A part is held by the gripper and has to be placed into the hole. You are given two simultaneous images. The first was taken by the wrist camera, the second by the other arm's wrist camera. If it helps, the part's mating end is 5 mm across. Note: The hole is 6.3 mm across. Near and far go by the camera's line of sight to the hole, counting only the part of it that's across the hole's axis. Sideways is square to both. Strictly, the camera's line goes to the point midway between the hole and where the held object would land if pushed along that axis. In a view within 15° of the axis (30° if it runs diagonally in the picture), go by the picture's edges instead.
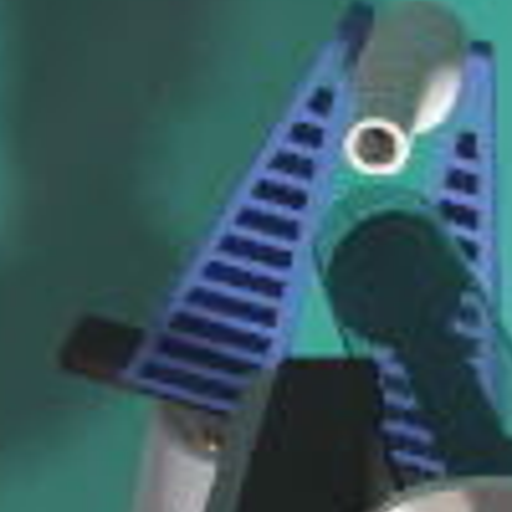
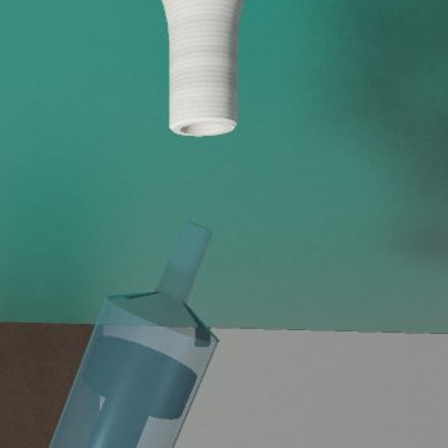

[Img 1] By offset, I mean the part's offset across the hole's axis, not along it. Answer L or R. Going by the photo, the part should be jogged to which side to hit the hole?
L

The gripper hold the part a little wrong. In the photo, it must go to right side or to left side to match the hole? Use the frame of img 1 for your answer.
Left side

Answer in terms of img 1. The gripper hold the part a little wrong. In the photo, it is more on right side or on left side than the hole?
Right side

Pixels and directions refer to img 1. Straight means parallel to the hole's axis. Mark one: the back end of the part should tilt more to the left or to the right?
left

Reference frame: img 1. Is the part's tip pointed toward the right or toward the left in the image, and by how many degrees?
Toward the left, 21°

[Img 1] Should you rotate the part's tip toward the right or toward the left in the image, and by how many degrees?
Toward the right, 21°

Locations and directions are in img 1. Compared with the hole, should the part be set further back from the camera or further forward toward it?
Further forward

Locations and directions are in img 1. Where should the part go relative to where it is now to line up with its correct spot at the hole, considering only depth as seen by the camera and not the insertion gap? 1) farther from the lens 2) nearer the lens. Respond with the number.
2

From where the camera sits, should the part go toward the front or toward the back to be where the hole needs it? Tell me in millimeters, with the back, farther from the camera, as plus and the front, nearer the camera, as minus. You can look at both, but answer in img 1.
-1.8 mm
